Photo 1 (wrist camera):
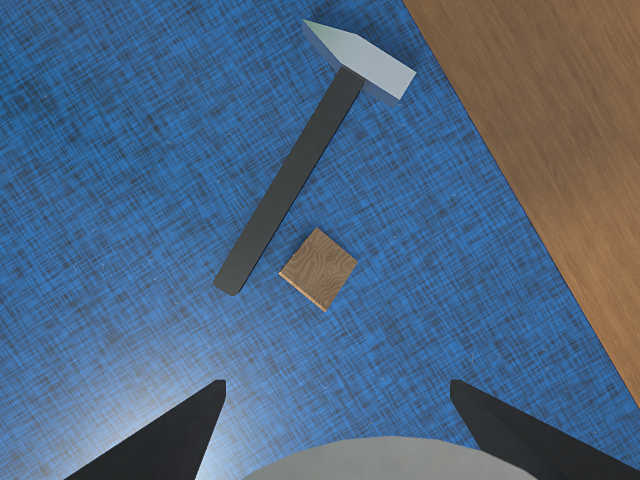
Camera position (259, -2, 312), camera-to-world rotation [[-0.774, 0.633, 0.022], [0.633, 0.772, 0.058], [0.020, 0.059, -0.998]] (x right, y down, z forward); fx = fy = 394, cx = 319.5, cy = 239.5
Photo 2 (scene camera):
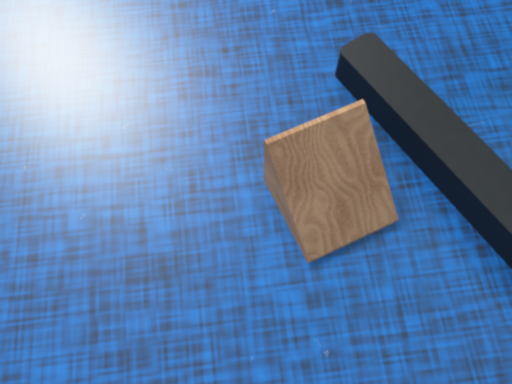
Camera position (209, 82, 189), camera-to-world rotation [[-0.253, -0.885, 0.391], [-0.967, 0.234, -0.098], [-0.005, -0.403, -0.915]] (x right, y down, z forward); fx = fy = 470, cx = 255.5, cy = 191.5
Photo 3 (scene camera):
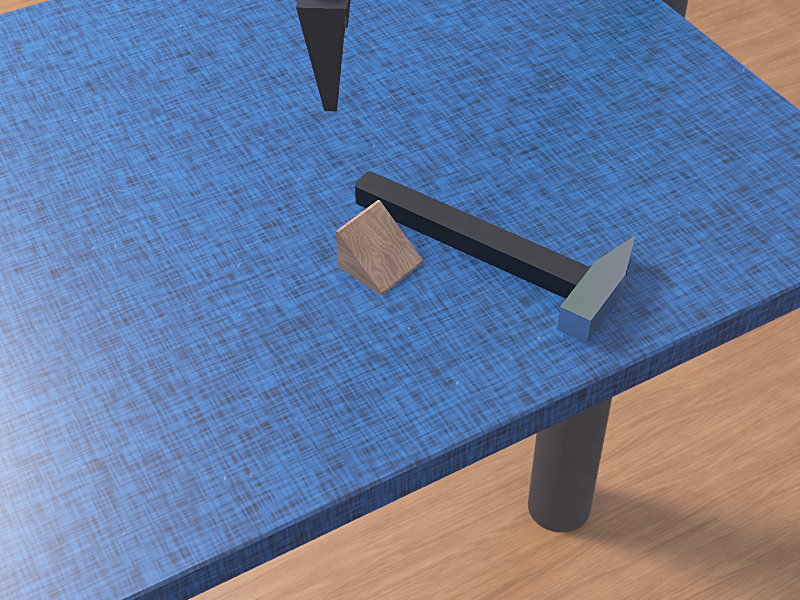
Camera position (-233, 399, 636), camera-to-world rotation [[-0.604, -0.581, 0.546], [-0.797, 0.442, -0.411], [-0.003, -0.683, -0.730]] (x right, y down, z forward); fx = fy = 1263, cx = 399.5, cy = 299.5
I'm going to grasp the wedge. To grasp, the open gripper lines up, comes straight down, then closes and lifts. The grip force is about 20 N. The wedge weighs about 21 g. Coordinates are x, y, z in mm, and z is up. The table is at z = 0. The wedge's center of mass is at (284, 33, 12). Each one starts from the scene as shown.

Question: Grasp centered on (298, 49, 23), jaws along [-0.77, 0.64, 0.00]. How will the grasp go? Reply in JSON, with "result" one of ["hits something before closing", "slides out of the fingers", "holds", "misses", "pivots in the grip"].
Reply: {"result": "slides out of the fingers"}

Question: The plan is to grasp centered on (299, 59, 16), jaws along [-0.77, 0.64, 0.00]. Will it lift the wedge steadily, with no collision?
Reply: No
